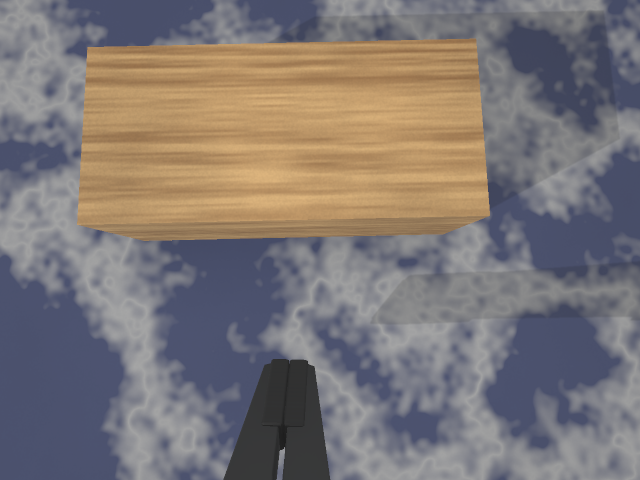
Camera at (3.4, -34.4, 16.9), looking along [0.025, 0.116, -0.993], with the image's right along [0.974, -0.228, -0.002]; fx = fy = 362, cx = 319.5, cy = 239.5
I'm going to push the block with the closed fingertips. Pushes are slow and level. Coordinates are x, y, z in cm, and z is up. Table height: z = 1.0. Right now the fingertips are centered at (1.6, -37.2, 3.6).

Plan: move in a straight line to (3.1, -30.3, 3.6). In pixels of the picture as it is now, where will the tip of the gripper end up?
(287, 179)

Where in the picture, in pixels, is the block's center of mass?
(288, 152)

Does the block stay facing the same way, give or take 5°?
Yes.

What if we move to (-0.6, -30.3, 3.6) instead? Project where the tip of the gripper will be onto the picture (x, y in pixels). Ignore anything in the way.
(191, 202)
